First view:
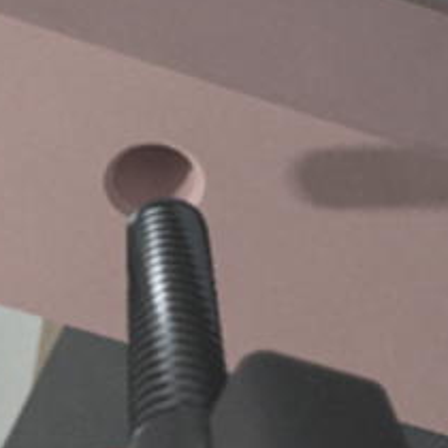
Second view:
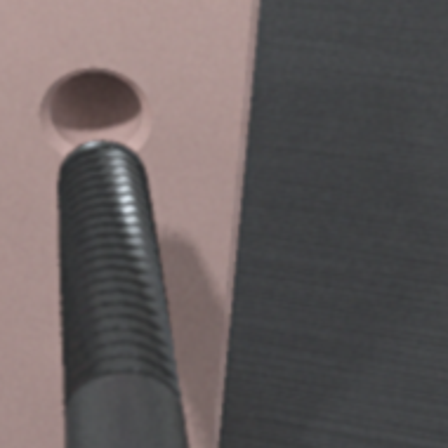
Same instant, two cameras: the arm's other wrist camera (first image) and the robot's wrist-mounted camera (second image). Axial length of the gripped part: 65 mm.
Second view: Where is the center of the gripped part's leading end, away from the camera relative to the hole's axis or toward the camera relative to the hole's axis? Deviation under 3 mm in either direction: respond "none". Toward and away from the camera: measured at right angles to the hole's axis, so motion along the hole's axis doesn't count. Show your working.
The second view: tip at (102, 176), hole at (95, 117)
The first view: tip at (167, 229), hole at (154, 183)
Let g be the gap along the axis, d the offset away from the second view's camera, and s the offset to the right in the second view
s ≈ 1.3 mm
In the second view it looks 6.2 mm out along the axis: 0.52 g + 0.86 d - 0.01 s = 6.2
In the first view it looks 1.6 mm across the axis (right is positive): 0.92 d + 0.39 s = 1.6
Solving: g = 10.0 mm, d = 1.2 mm
Answer: none
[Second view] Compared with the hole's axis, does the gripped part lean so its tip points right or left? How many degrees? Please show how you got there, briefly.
Tip at (102, 176)
30 mm back along its center line: (120, 380)
If it were straight, that would be at (85, 379)
The difference has a component of 34.7 px right
At about 12.06 px/mm, that's 34.7 / 12.06 = 2.9 mm
Its back end leans asin(2.9 / 30) = 6° that way, so its tip points left
Answer: left, 6 deg
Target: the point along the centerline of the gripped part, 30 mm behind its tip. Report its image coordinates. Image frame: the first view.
(180, 415)
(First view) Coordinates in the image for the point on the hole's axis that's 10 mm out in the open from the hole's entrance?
(153, 233)
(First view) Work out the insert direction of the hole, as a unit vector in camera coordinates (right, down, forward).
[0.05, -0.48, 0.87]
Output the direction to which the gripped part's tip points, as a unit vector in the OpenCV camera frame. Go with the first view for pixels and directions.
[0.01, -0.40, 0.91]
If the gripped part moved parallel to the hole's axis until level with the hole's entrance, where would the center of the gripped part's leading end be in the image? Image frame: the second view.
(105, 127)
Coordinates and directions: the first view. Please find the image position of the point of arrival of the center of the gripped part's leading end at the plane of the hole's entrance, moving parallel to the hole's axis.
(166, 179)
